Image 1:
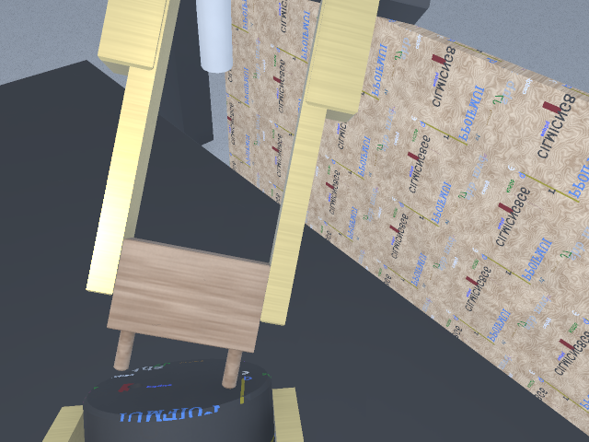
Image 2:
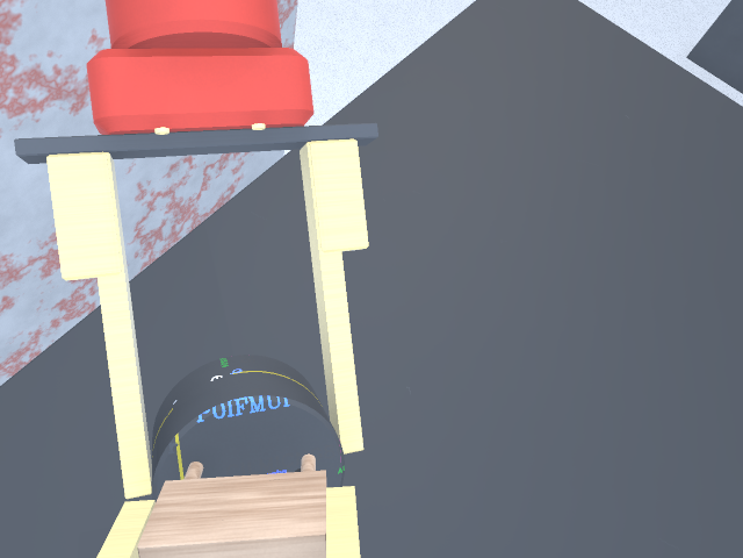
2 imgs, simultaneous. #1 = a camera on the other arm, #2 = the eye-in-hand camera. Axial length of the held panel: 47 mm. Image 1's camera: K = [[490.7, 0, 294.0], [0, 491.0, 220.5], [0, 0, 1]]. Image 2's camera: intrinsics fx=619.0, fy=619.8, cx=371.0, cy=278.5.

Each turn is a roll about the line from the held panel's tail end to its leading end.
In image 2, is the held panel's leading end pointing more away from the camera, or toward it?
away
